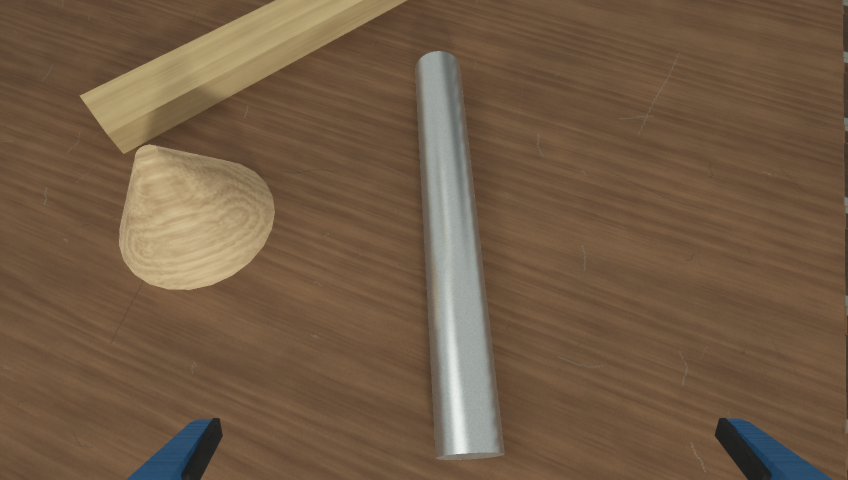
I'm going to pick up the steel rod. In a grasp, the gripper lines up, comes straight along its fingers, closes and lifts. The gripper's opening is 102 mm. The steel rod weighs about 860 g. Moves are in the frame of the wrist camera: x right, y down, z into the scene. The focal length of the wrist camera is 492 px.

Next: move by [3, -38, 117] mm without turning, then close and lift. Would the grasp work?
No.

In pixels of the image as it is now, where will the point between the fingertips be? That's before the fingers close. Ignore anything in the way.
[452, 240]

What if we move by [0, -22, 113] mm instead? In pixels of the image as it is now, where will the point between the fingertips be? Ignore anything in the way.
[445, 277]

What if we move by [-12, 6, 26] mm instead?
[414, 410]

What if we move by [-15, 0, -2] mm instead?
[394, 430]

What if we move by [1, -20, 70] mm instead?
[452, 291]

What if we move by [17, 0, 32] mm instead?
[523, 381]
